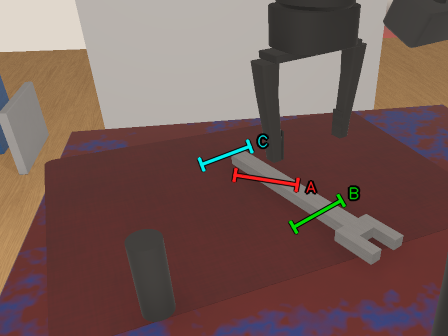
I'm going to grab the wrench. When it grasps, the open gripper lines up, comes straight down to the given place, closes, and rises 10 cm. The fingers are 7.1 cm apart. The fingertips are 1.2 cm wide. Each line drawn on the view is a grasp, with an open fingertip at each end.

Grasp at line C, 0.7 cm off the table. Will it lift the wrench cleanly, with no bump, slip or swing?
No.
